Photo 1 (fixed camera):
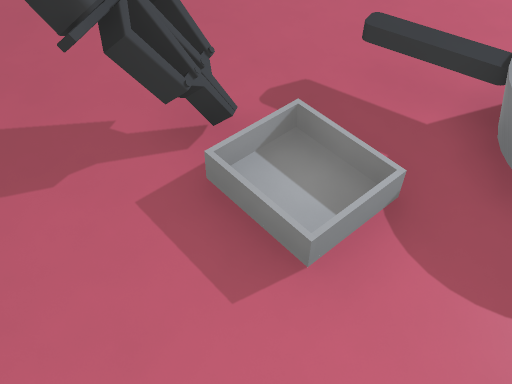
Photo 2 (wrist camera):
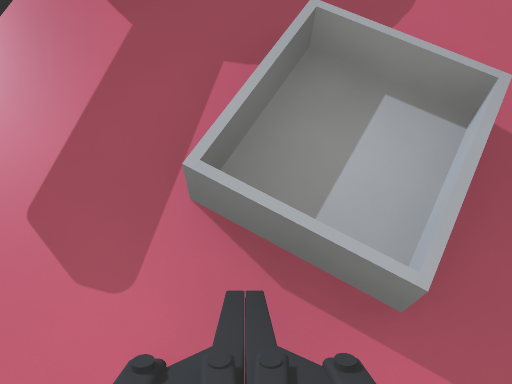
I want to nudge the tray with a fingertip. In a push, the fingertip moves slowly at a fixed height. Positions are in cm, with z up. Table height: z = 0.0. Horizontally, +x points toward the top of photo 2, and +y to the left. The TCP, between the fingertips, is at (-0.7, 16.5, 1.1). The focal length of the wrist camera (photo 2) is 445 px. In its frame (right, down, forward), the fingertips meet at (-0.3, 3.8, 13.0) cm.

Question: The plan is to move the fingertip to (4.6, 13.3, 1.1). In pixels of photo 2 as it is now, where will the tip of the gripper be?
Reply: (339, 167)

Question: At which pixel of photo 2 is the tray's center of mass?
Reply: (349, 142)

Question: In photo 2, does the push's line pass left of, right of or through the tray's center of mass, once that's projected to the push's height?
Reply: Through it

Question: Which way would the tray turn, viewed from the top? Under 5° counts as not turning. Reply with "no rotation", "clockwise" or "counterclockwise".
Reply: no rotation
